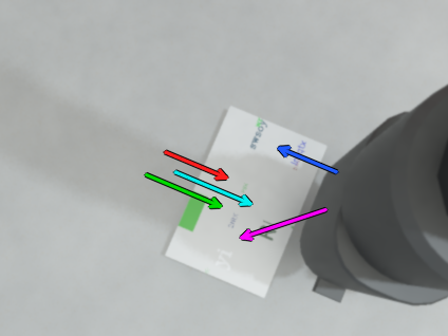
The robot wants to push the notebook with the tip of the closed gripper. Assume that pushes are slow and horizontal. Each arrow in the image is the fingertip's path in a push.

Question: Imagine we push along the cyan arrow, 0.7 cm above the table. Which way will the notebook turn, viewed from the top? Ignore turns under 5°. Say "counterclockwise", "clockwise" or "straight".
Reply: straight
